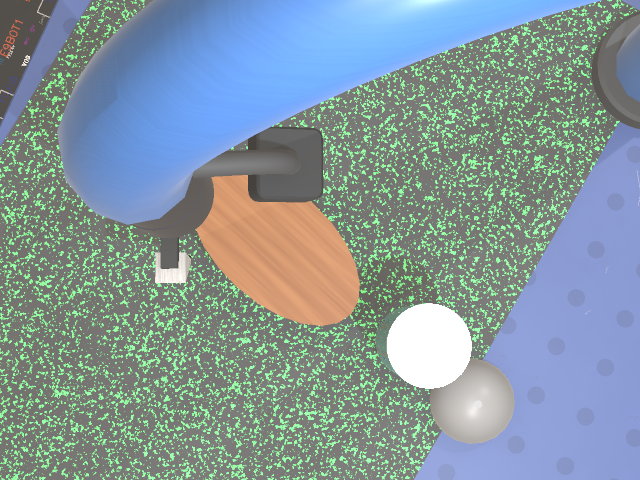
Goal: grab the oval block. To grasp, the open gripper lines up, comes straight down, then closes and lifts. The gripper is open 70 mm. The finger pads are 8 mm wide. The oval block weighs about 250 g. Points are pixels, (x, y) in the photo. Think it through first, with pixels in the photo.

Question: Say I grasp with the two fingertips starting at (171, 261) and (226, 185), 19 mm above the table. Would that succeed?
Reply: Way in: a finger hits the oval block at (228, 183).
Answer: No.
